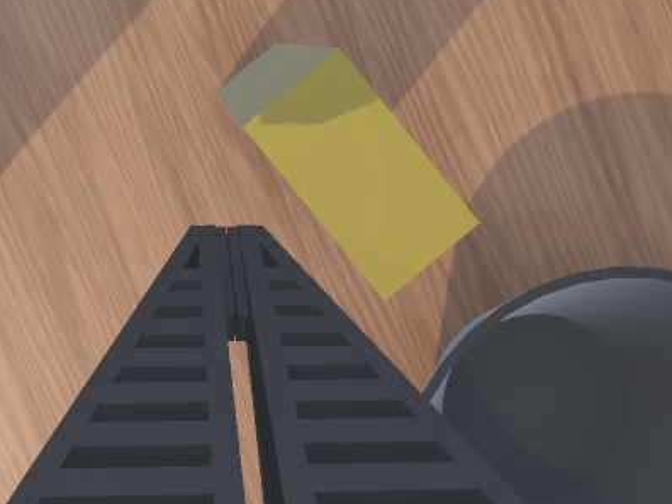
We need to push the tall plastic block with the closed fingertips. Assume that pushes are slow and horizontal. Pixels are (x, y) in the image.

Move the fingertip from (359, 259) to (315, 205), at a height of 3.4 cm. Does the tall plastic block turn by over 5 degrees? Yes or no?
Yes
